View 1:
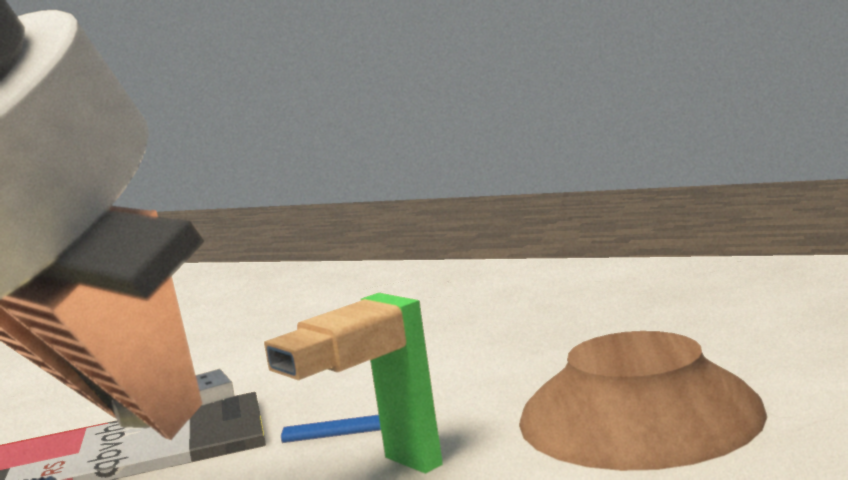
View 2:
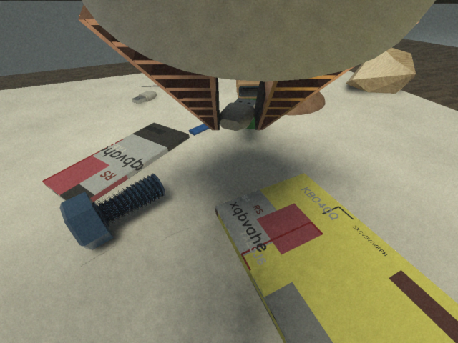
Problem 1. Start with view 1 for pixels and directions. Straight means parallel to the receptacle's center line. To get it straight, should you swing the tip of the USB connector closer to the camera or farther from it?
farther

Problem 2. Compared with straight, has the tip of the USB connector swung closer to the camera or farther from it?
closer

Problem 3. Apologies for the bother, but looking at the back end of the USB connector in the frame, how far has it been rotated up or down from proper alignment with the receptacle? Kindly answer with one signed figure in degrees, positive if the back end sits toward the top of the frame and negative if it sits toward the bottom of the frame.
+5°
